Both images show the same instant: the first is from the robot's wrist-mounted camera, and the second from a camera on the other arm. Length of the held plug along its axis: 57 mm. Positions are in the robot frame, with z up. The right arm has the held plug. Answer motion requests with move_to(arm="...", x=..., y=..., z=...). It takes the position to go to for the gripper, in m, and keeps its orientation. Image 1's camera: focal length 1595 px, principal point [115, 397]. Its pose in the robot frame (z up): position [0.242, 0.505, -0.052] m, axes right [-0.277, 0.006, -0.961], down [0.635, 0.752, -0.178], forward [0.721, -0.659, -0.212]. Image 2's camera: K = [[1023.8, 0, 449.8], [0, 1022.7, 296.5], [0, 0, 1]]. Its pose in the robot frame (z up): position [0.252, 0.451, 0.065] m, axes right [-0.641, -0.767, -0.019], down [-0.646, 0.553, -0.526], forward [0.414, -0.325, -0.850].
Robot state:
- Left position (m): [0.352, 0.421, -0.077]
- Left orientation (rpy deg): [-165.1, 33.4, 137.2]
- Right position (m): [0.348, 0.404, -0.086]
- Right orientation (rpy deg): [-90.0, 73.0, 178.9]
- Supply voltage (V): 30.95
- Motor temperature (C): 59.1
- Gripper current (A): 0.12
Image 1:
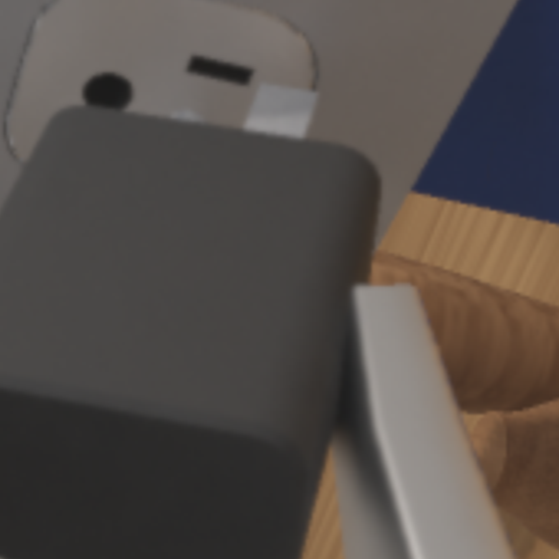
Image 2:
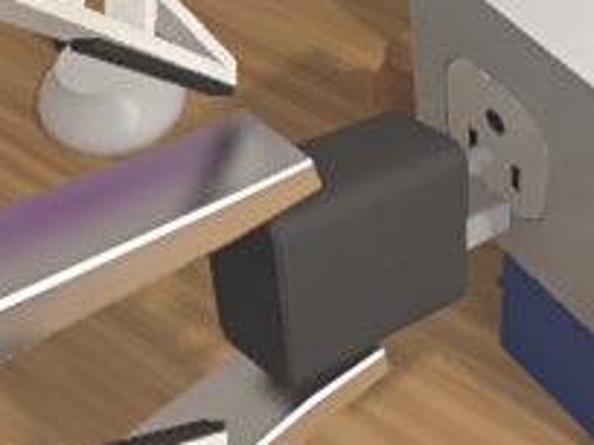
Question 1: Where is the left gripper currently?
[0.352, 0.421, -0.077]

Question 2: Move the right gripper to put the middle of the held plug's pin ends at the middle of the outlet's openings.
move_to(arm="right", x=0.348, y=0.402, z=-0.077)
